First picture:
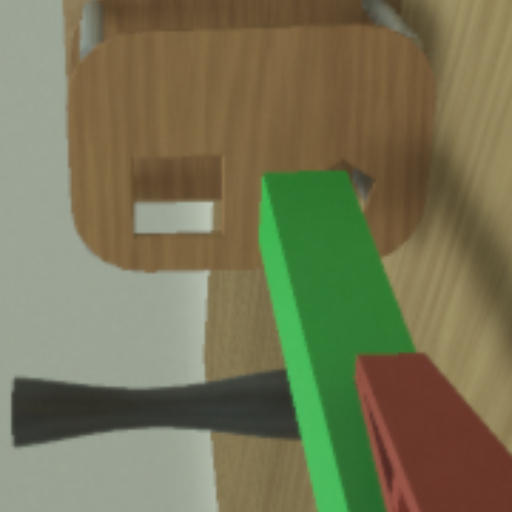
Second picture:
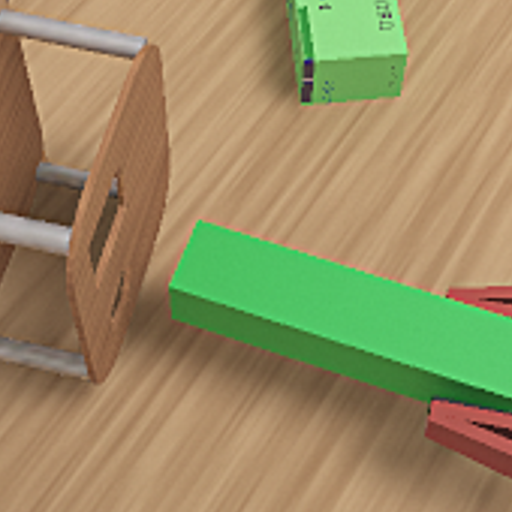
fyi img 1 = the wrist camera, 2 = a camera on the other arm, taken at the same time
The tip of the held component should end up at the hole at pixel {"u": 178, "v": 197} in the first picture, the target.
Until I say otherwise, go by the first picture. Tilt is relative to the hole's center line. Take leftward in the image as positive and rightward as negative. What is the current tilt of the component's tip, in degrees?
-2°
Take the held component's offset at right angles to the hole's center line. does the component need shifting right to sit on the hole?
no
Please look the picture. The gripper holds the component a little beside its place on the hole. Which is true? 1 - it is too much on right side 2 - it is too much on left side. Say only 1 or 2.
1
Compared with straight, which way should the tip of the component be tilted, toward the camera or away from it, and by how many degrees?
Away from the camera, 6°
